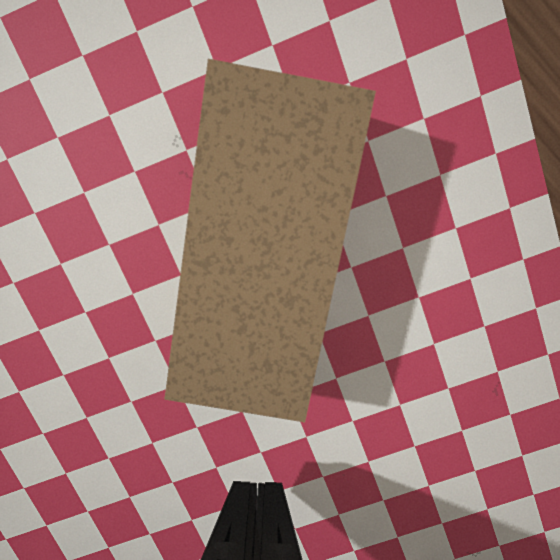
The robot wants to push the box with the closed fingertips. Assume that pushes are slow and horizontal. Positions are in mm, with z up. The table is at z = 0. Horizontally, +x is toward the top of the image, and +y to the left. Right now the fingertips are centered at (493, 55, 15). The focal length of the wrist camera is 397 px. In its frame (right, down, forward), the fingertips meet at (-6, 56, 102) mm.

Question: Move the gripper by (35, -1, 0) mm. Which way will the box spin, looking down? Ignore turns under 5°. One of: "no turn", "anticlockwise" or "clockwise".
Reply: no turn
